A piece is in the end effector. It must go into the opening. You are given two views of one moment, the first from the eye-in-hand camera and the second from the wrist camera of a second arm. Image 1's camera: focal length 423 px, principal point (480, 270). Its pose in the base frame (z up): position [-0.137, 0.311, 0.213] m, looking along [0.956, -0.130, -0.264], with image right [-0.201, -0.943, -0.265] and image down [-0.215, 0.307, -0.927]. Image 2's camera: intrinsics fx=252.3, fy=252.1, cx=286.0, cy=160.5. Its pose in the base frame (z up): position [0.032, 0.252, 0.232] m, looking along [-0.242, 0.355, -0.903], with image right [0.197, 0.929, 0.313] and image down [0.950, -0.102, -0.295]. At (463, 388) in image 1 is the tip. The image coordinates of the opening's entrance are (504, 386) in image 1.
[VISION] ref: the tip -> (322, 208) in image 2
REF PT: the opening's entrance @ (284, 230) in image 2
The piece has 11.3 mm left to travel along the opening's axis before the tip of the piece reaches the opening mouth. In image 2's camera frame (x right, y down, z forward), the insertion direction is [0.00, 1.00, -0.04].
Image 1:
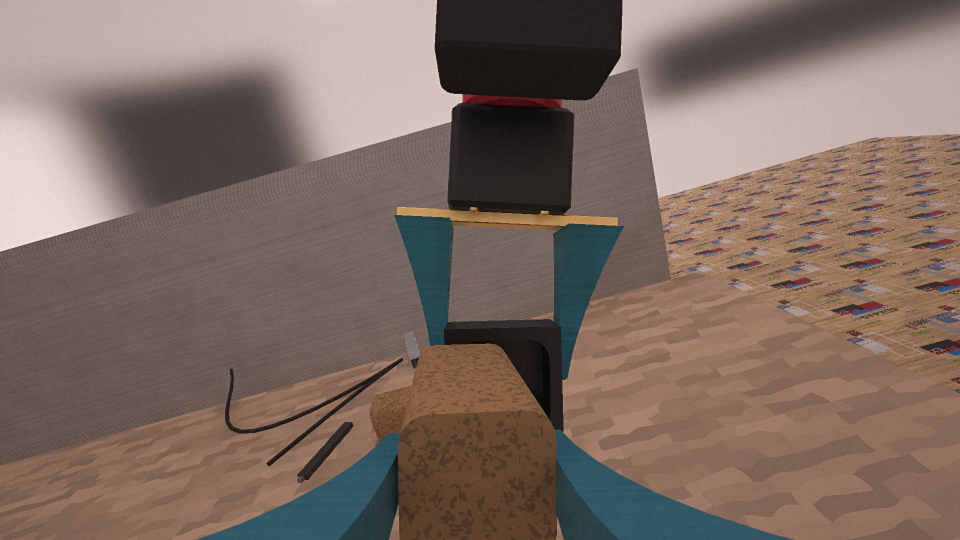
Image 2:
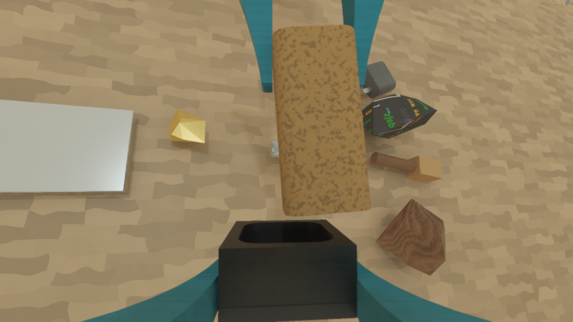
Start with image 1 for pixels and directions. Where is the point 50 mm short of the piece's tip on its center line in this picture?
(470, 437)
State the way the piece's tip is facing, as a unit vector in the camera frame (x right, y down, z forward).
[-0.09, -0.03, 1.00]
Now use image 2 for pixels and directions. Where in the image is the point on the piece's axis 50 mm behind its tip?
(314, 107)
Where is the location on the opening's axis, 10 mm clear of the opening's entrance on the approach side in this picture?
(284, 210)
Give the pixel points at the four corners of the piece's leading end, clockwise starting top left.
(282, 206), (348, 201), (376, 209), (285, 217)
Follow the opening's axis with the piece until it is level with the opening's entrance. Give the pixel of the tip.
(322, 231)
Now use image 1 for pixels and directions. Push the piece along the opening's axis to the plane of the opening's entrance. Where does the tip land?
(463, 381)
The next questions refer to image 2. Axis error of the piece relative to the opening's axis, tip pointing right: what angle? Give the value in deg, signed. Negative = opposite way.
4.1
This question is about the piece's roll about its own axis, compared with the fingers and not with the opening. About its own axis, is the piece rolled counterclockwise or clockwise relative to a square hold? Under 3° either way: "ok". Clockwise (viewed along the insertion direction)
ok
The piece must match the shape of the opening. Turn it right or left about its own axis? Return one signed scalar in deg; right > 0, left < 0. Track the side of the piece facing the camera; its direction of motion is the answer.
0.7
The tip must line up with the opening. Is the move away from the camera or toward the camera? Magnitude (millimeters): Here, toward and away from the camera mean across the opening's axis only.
Away, 0.3 mm
